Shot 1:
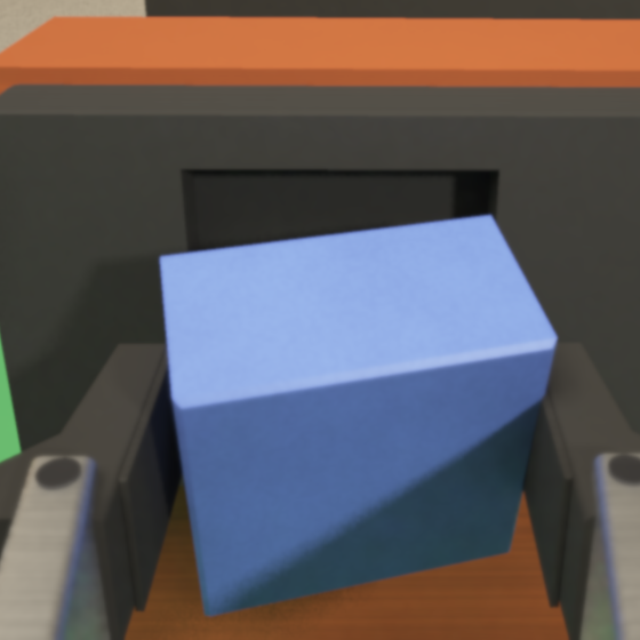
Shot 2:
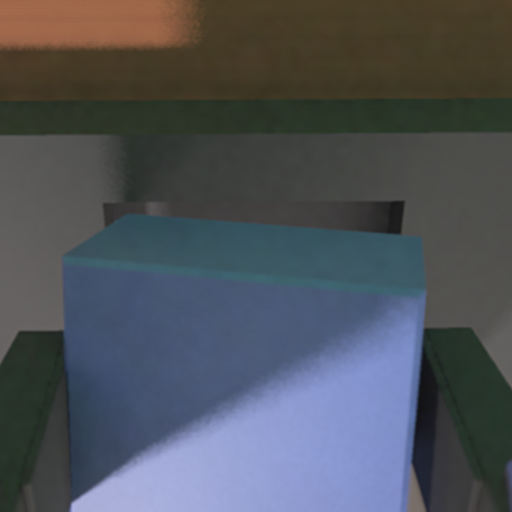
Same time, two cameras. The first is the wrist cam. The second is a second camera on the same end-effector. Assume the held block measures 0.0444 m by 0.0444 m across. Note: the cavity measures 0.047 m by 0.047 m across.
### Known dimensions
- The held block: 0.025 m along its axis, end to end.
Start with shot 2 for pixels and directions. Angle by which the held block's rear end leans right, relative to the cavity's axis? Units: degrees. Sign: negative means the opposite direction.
-12.1

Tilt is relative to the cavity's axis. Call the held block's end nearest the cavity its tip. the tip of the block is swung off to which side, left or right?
right

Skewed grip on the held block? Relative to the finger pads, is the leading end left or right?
right

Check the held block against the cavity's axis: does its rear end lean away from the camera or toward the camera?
toward

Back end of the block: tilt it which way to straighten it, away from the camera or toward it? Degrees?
Away from the camera, 15.5°

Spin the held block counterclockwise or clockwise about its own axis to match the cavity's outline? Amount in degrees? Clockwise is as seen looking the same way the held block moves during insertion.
0.0°

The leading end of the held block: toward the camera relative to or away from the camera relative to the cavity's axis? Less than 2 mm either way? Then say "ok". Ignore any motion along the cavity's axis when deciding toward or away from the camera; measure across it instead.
ok

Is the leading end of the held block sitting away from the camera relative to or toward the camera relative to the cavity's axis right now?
toward
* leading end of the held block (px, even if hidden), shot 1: (330, 348)
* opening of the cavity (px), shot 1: (342, 308)
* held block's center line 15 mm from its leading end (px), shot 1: (351, 427)
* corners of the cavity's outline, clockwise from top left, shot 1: (180, 169), (499, 169), (483, 430), (202, 431)
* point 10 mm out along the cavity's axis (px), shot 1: (340, 342)
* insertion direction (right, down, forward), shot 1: [-0.02, -0.39, 0.92]
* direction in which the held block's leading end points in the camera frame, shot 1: [-0.25, -0.60, 0.76]
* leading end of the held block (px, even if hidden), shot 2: (264, 360)
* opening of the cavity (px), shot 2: (252, 324)
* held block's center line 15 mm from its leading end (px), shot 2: (245, 404)
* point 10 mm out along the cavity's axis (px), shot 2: (254, 362)
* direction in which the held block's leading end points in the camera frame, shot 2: [0.22, -0.22, 0.95]
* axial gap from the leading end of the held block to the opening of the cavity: 10.3 mm
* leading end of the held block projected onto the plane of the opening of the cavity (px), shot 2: (261, 321)
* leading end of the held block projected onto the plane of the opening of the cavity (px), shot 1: (332, 312)
